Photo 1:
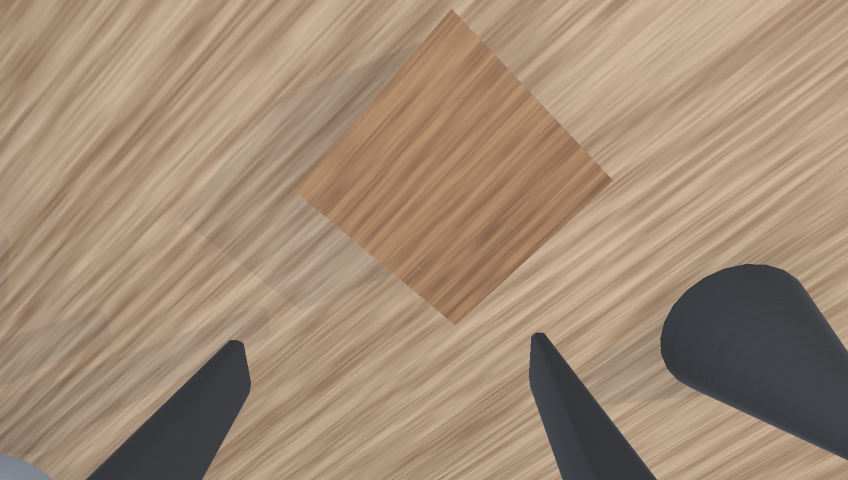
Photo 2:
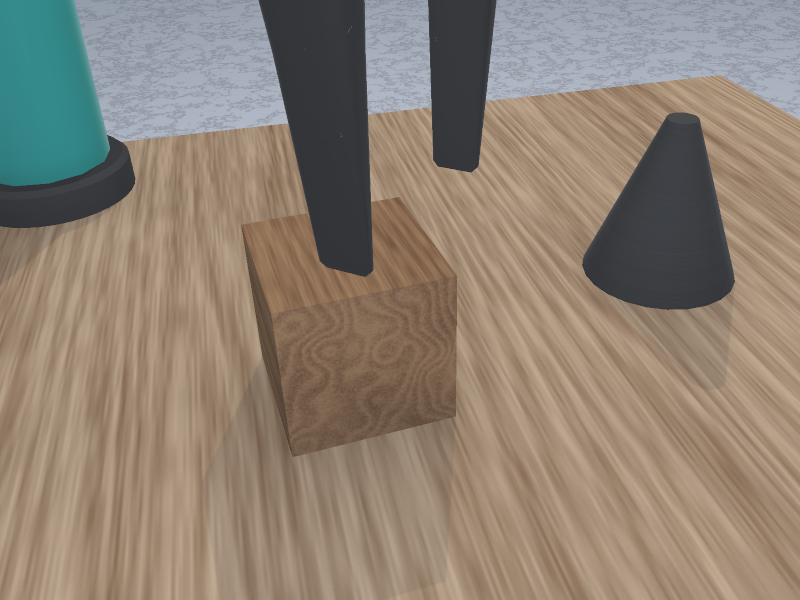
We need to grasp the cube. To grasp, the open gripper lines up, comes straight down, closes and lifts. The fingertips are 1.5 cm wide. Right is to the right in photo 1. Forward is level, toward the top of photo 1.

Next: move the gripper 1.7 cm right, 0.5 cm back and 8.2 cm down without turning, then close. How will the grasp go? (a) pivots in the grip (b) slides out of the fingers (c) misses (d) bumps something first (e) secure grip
b
